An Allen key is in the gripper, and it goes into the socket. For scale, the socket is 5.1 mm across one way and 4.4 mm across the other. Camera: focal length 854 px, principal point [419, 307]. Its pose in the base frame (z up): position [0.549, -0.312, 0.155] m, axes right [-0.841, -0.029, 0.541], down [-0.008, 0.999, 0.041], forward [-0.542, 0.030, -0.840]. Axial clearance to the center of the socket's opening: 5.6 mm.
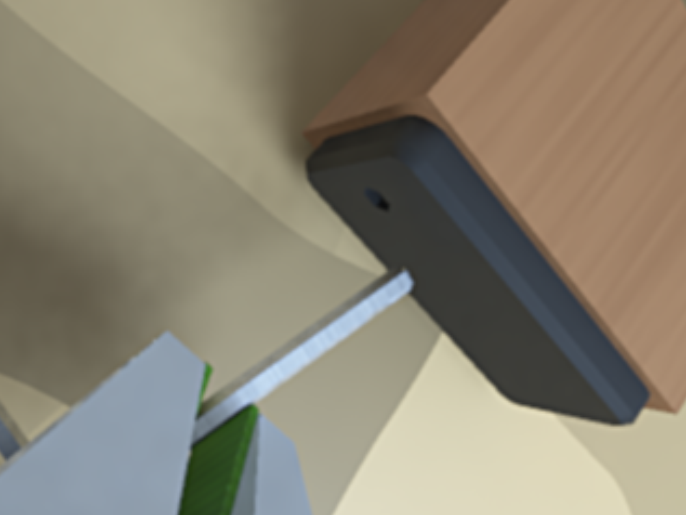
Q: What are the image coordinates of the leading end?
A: [404, 276]
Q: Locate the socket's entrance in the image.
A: [376, 199]
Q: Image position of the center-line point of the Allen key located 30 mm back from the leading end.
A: [236, 396]
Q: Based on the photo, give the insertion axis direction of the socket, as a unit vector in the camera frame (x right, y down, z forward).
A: [0.58, -0.74, 0.34]
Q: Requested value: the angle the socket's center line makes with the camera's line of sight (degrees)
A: 66.6°
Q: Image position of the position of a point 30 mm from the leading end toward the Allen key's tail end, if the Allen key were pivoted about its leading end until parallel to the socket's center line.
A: [273, 440]
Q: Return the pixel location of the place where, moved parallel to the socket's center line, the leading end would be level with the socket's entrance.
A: [426, 249]
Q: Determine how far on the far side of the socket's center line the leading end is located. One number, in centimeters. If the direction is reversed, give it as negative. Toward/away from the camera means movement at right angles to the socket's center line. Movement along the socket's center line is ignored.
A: 0.2
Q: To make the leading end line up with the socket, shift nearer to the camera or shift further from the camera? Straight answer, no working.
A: nearer
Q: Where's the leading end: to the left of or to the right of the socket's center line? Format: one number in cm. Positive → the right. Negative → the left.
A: 1.0
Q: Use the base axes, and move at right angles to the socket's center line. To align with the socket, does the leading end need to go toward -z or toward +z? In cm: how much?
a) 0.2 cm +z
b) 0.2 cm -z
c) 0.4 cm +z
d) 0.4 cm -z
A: b
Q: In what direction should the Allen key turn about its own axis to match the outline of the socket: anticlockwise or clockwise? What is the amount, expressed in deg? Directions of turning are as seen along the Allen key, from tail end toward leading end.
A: Can't tell exactly from this view: probably between 19.0° clockwise and 16.0° anticlockwise. A closer look or another angle would help.
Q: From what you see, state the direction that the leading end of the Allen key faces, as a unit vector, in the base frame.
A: [-0.84, -0.55, 0.00]
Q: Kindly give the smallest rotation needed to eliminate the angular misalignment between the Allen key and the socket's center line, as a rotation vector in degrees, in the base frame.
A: [0, 0, 15]
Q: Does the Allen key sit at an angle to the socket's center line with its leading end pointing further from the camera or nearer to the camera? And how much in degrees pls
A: further, 5.9°
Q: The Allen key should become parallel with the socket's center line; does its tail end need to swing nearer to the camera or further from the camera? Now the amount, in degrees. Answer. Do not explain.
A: further, 5.9°
